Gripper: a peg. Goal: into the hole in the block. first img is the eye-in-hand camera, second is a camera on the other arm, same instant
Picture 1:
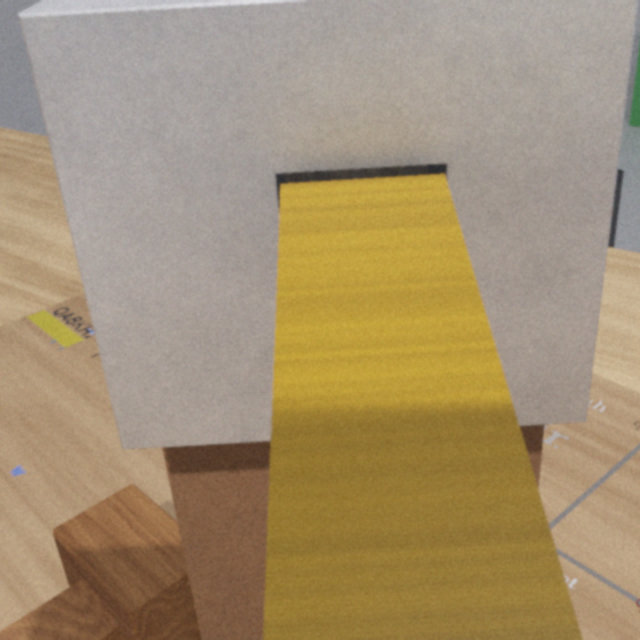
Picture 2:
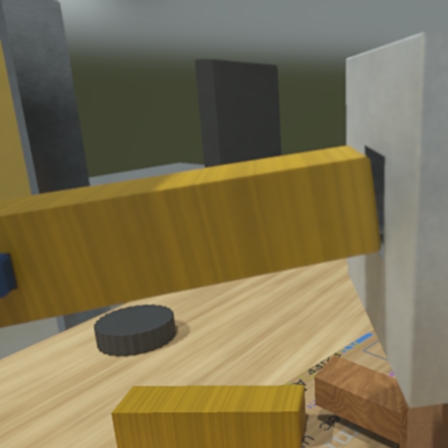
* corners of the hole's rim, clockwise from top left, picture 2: (364, 144), (385, 156), (383, 260), (363, 232)
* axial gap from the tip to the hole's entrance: 1.8 mm
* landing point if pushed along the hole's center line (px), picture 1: (364, 240)
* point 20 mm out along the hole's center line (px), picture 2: (296, 201)
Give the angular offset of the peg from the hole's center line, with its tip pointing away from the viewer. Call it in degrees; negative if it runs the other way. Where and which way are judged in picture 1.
-8
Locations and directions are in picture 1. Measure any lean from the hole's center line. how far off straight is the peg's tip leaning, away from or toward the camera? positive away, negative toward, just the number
-8°
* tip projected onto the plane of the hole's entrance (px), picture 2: (373, 194)
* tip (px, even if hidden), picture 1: (364, 245)
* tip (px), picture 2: (366, 195)
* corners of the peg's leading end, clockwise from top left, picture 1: (286, 185), (438, 176), (434, 298), (298, 306)
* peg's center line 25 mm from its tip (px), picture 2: (270, 212)
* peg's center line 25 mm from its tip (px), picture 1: (377, 350)
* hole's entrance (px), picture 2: (373, 199)
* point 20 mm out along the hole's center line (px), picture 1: (372, 309)
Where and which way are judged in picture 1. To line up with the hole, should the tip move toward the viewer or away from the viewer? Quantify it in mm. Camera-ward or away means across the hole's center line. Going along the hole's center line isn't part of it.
1.1 mm away
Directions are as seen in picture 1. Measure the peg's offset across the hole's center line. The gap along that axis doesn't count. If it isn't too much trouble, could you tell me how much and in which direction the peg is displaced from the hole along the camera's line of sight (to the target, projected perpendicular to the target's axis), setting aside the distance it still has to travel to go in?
1.1 mm toward the camera
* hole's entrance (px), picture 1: (364, 246)
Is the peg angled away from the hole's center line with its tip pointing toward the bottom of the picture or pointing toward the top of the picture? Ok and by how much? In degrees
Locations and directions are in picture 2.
8° up
